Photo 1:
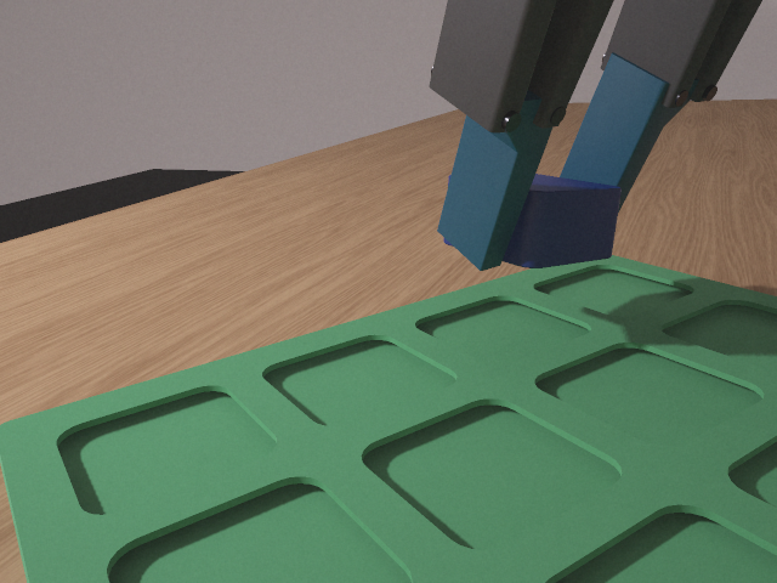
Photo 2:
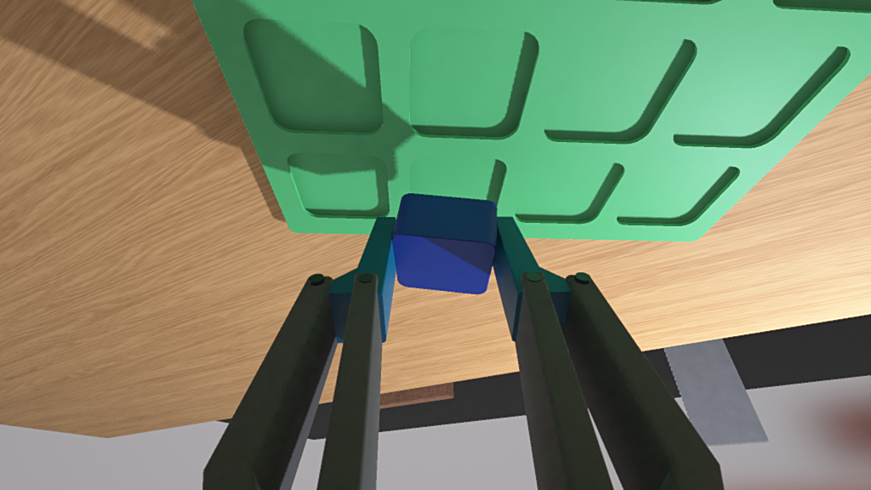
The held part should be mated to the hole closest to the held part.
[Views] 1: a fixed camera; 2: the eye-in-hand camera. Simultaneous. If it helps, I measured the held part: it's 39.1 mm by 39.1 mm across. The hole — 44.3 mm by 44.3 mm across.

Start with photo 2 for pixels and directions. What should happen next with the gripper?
Swing the held part's back end 7° to the right, pivoting on its leading end. Turn it 3° clockwise, as seen from its back end. Move the held part 4.3 mm to the right and 6.3 mm further from the camera. Then guide it straight in.

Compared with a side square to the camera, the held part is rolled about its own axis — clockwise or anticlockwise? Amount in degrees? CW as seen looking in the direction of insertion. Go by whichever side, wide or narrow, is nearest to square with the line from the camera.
anticlockwise, 3°
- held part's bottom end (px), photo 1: (525, 249)
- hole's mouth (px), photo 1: (500, 325)
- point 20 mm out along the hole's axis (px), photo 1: (501, 266)
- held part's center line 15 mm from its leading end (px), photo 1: (531, 201)
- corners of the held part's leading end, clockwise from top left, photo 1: (436, 242), (522, 233), (618, 257), (530, 270)
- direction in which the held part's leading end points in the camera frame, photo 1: [-0.06, 0.96, 0.27]
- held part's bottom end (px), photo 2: (447, 226)
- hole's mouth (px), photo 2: (455, 192)
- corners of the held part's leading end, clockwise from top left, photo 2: (400, 191), (499, 200), (487, 256), (405, 248)
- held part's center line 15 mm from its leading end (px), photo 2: (444, 255)
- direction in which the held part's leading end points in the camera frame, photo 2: [0.12, -0.80, 0.58]
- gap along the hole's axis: 25.8 mm
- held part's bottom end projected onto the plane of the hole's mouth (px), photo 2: (446, 183)
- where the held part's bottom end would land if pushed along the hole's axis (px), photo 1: (524, 326)
